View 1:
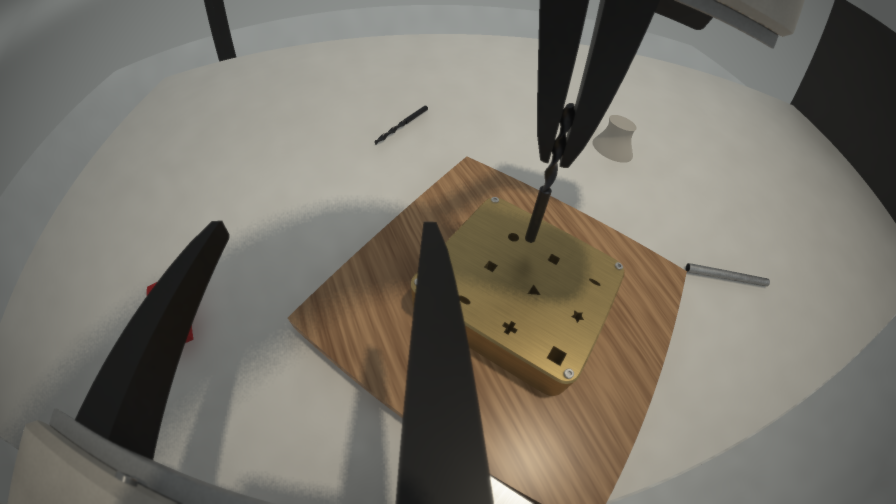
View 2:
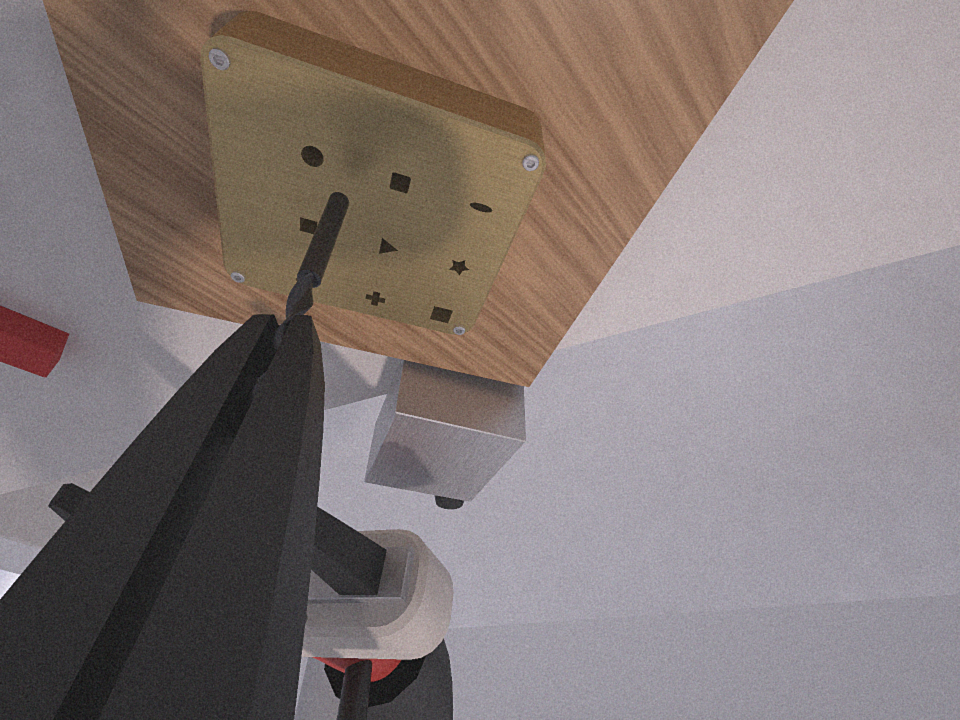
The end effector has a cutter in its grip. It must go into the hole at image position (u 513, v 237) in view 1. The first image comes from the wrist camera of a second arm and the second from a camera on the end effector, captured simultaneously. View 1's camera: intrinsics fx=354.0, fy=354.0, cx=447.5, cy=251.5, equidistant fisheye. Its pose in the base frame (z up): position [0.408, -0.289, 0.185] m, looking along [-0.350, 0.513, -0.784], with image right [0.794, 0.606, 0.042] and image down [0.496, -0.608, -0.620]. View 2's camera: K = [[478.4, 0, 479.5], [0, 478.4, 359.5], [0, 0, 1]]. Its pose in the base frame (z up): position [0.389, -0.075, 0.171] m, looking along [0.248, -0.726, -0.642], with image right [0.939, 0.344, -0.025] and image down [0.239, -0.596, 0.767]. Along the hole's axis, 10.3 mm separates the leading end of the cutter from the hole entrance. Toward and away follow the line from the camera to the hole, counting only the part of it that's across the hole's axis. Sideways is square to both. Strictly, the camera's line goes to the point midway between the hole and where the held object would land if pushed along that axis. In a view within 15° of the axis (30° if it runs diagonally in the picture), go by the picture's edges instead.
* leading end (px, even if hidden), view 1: (529, 239)
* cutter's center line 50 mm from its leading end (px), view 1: (553, 165)
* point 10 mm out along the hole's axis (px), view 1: (516, 225)
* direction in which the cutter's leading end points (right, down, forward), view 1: [-0.04, 0.62, 0.78]
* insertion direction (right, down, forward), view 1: [-0.04, 0.62, 0.78]
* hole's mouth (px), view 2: (312, 156)
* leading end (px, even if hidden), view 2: (339, 199)
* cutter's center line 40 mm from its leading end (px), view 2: (304, 291)
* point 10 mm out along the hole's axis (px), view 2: (303, 173)
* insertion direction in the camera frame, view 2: [0.03, -0.77, 0.64]
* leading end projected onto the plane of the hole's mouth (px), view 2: (346, 181)
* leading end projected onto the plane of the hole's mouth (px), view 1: (525, 251)
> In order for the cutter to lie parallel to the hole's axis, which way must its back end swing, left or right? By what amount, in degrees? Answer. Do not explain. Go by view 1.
0°
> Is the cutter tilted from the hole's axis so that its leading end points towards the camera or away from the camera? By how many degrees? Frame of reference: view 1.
0°
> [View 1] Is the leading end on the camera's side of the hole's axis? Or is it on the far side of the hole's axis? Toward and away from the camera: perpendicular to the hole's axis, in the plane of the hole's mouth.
camera's side
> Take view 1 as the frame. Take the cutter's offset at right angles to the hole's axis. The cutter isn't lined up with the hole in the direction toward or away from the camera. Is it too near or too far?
Too near
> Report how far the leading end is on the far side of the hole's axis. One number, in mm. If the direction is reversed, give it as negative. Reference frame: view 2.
+1.8
